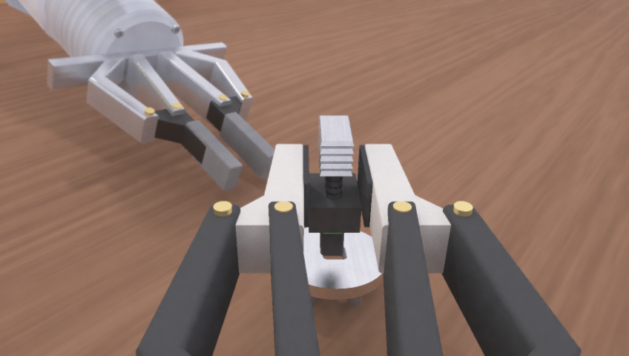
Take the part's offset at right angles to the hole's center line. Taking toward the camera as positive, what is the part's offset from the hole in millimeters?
6.7 mm
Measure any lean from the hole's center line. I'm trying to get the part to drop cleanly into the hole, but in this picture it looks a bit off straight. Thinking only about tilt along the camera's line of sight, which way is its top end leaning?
Toward the camera
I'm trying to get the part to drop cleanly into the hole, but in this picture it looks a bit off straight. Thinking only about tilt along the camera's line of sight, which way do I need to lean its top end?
Away from the camera
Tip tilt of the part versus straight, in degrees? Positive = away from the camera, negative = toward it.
+4.0°
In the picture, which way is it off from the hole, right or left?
left
